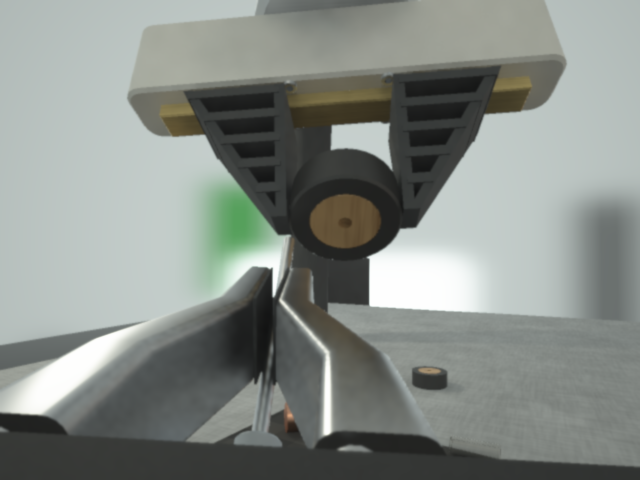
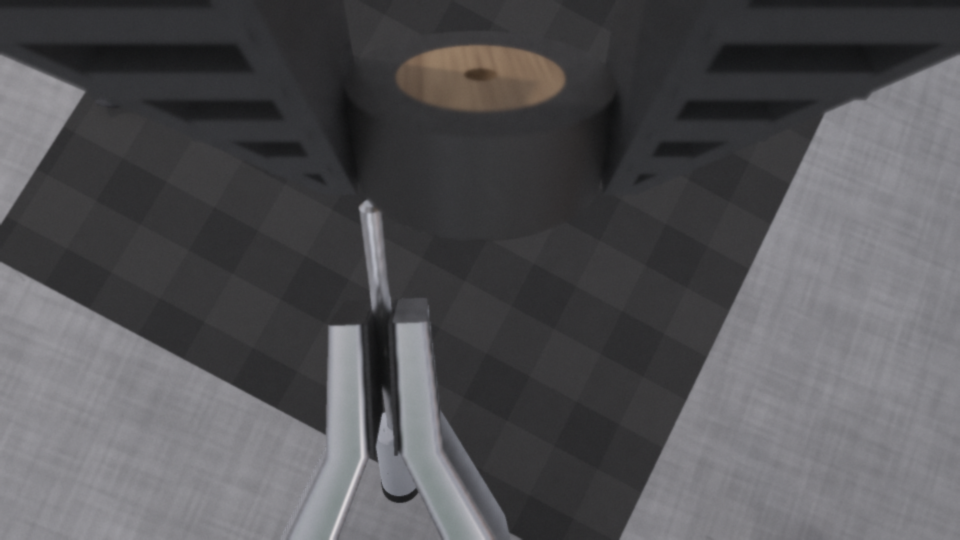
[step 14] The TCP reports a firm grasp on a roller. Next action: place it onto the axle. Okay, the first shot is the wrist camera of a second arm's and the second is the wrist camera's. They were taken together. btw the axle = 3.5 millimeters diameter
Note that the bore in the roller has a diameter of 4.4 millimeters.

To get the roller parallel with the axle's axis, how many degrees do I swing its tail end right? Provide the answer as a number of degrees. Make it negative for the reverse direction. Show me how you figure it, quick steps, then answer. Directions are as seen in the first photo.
Leading end at (345, 223)
10 mm back along its center line: (344, 203)
If it were straight, that would be at (345, 203)
The difference has a component of 0.7 px left
At about 3.04 px/mm, that's 0.7 / 3.04 = 0.2 mm
Its tail end leans asin(0.2 / 10) = 1° that way, so its leading end points right
Answer: 1

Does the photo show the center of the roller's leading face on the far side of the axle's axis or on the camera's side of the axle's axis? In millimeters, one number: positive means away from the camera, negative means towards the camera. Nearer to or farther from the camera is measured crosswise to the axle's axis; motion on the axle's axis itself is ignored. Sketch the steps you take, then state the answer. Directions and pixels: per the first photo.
The first photo: leading end at (345, 223), axle at (289, 239)
The second photo: leading end at (479, 171), axle at (369, 203)
Let g be the gap along the axis, d the offset away from the first photo's camera, and s the offset to the right in the first photo
s ≈ 16.7 mm
In the first photo it looks 7.6 mm out along the axis: 0.69 g - 0.72 d + 0.06 s = 7.6
In the second photo it looks 3.3 mm out along the axis: 0.83 g + 0.55 d - 0.03 s = 3.3
Solving: g = 6.5 mm, d = -2.9 mm
Answer: -2.9
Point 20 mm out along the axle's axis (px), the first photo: (295, 198)
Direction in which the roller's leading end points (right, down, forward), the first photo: [-0.03, 0.69, -0.73]
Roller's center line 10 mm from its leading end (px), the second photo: (480, 108)
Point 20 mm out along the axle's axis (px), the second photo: (355, 78)
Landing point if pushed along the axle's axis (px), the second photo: (478, 207)
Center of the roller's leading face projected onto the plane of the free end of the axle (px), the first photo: (344, 237)

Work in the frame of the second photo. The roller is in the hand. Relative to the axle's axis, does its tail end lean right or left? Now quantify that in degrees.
Left, 1°

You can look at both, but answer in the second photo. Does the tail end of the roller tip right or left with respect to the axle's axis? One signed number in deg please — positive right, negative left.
-1
